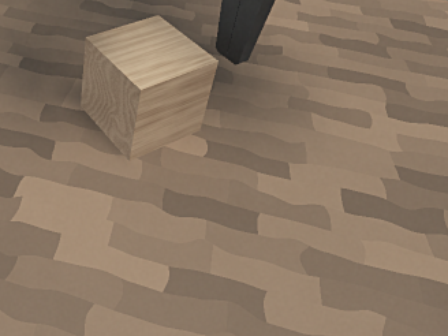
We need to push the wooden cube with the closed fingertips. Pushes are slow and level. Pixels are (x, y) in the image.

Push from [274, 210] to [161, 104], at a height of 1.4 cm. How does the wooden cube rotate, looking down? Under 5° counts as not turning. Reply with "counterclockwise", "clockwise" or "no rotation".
no rotation
